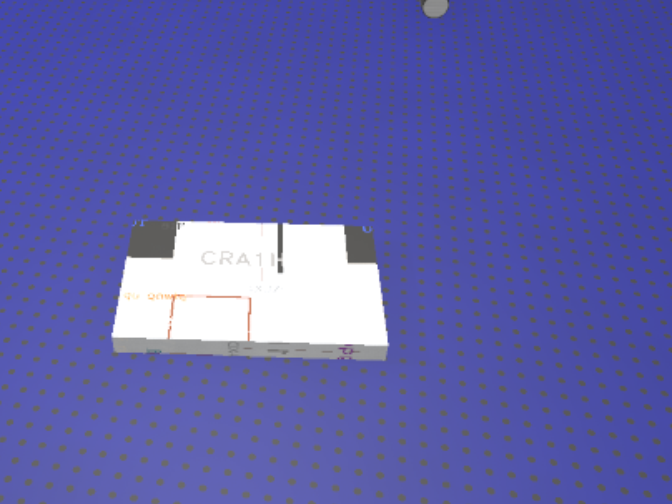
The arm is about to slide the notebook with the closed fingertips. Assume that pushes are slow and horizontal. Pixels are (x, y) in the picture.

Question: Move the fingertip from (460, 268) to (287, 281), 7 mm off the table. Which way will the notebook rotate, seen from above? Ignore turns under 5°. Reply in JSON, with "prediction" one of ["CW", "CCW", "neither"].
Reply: {"prediction": "neither"}
